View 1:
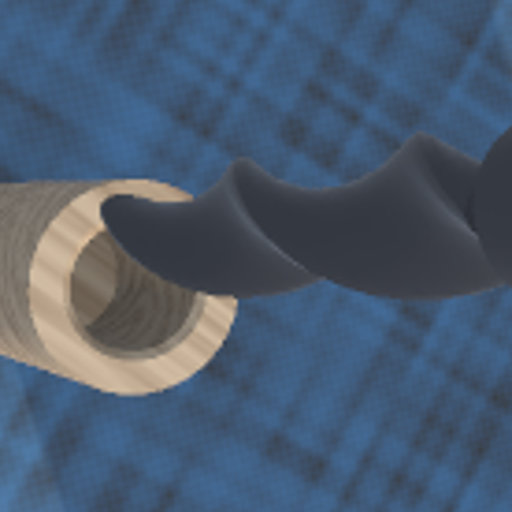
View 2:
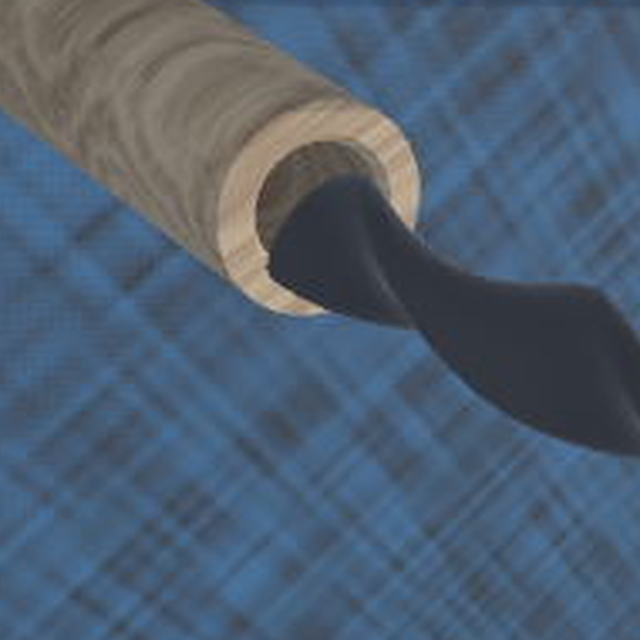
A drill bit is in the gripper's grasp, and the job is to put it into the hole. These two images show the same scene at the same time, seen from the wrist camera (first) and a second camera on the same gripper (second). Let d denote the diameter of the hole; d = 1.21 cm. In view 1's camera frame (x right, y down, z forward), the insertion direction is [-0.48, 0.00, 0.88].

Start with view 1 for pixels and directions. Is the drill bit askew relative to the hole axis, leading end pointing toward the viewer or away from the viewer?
toward
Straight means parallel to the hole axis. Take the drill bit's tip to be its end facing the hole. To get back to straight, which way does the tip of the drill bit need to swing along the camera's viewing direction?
Away from the camera
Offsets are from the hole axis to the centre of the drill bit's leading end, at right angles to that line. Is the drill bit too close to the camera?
Yes.
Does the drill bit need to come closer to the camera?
No.
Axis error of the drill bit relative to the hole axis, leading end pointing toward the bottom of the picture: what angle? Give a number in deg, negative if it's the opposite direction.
3
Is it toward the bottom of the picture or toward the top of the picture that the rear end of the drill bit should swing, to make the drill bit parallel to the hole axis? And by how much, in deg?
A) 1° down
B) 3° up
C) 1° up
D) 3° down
D
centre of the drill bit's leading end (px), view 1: [156, 232]
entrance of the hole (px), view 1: [136, 286]
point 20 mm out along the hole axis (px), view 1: [203, 297]
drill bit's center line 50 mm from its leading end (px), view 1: [437, 215]
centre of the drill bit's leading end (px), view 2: [316, 227]
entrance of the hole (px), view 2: [323, 210]
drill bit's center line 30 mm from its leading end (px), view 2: [545, 348]
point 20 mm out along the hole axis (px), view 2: [462, 307]
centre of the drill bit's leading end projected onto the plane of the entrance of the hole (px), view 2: [273, 197]
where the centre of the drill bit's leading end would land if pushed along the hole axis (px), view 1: [136, 231]
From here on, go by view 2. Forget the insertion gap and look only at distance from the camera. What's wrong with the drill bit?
Too close to the camera.
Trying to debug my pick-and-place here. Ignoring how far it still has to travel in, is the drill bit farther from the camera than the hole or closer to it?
Closer
